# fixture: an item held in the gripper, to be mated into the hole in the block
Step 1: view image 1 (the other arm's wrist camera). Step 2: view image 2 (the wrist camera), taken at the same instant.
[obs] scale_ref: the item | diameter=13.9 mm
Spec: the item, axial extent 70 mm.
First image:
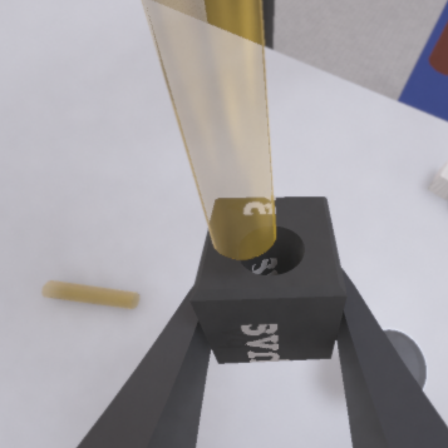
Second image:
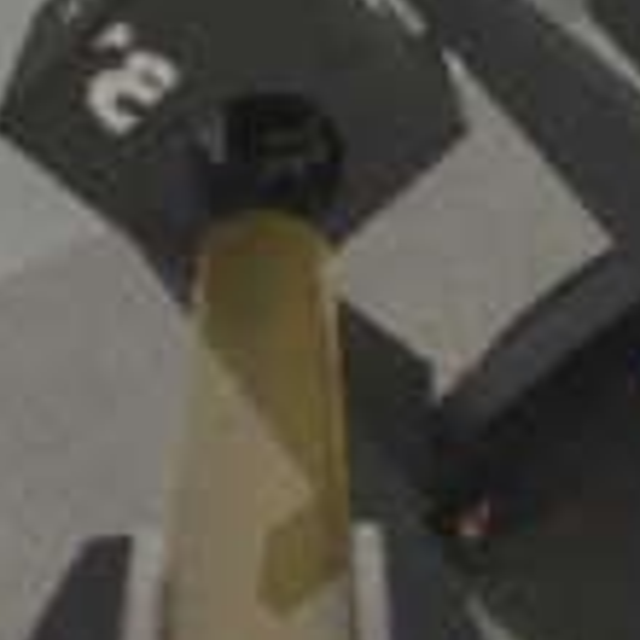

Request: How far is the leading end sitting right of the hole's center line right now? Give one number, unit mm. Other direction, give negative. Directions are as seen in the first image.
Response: -6
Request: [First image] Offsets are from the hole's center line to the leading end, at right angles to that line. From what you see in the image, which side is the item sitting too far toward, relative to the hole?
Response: The left
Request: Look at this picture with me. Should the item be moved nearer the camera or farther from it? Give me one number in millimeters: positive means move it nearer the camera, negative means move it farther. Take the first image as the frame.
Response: -4 mm
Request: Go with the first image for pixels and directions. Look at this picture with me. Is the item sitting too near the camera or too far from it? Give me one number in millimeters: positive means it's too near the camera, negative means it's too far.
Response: +4 mm
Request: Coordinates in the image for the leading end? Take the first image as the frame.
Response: [245, 238]
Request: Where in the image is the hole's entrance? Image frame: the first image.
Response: [271, 248]
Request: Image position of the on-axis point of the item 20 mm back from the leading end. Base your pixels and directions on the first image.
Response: [231, 157]
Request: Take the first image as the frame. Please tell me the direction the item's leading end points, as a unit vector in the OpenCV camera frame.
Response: [-0.01, 0.71, 0.70]
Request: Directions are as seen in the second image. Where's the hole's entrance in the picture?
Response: [268, 166]
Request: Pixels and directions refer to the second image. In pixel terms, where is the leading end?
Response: [264, 263]
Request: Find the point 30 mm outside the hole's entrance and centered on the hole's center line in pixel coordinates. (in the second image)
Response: [270, 317]
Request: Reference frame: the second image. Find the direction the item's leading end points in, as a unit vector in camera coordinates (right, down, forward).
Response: [-0.04, -0.57, 0.82]
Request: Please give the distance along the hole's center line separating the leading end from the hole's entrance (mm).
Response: 9
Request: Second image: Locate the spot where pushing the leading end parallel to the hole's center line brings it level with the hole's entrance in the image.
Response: [264, 223]
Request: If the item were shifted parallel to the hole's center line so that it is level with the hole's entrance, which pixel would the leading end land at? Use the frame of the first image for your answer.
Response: [249, 263]
